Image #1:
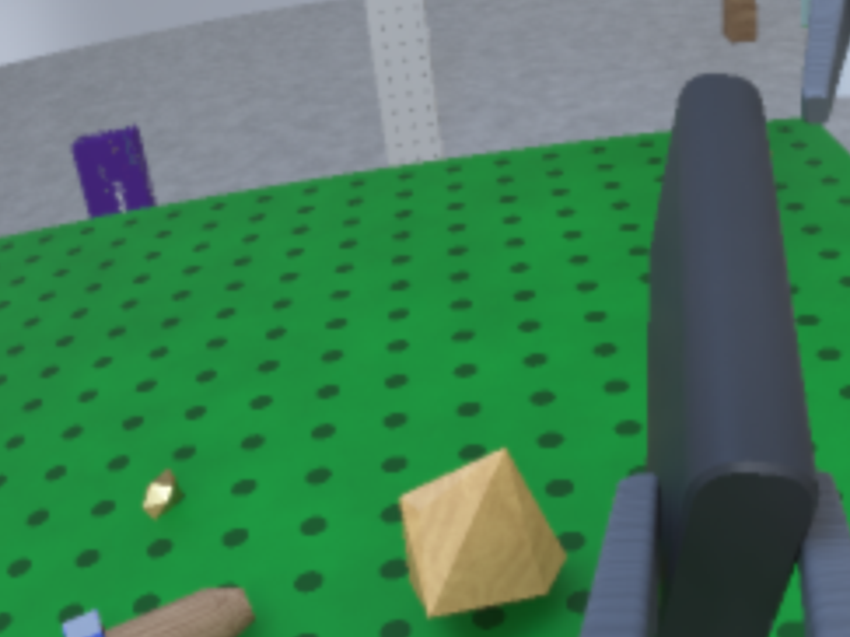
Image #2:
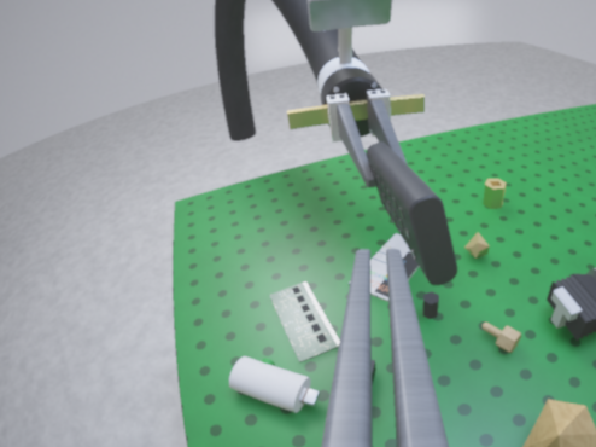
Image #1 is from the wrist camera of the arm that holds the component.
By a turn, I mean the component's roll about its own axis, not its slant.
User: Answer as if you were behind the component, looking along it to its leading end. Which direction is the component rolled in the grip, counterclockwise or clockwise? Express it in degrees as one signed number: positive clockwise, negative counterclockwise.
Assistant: 11.7
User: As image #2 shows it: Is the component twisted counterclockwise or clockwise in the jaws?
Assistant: Counterclockwise
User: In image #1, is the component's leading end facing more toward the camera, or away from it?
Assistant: Away
